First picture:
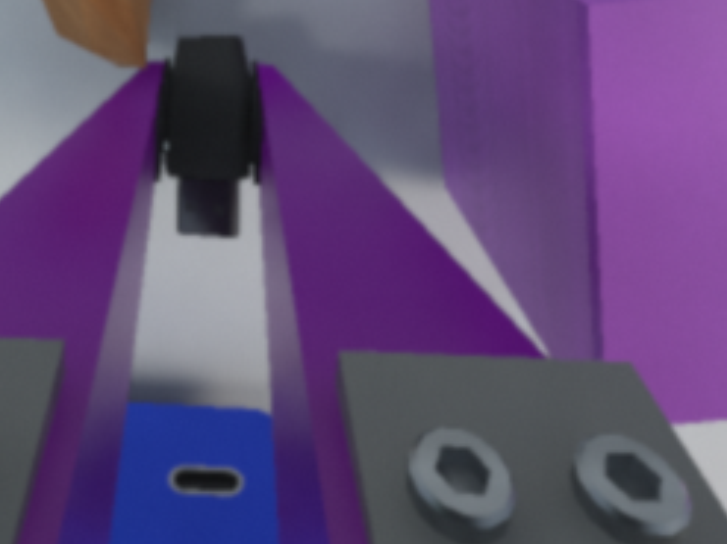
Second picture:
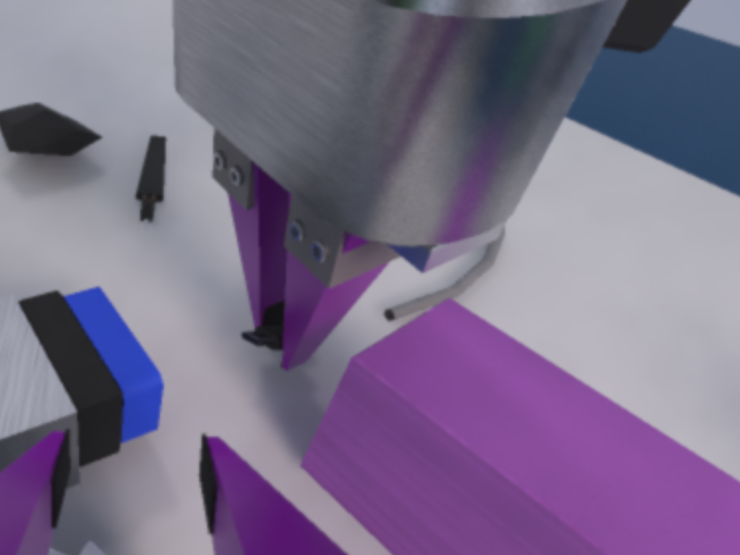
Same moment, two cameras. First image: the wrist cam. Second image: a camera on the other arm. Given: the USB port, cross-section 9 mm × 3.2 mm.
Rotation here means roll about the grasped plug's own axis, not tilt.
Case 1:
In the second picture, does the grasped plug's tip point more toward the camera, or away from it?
toward
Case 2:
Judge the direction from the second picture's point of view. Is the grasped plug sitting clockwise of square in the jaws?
no
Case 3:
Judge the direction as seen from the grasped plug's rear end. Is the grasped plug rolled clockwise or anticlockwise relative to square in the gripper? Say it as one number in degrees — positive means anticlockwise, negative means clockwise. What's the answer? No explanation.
-20
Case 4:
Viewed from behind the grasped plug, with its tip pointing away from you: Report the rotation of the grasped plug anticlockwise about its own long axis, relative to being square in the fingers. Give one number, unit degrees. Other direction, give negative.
-20
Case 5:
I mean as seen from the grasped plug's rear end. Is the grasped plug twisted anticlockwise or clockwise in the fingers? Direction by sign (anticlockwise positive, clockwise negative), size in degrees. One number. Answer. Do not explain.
-20
